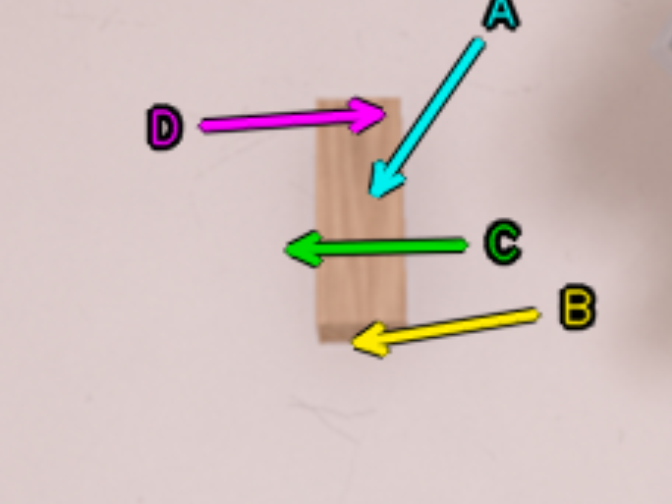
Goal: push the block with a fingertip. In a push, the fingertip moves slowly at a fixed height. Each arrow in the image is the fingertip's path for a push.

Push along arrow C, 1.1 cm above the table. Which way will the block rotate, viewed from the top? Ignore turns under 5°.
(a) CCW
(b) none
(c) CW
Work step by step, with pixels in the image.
The push goes from (462, 245) to (292, 249).
In the image, it goes mostly left.
The center of mass is at (361, 218). Projected to the push's height, it's at (360, 214).
The push's line passes below the center of mass.
Pushing left, below the center of mass, turns it clockwise.
Answer: c
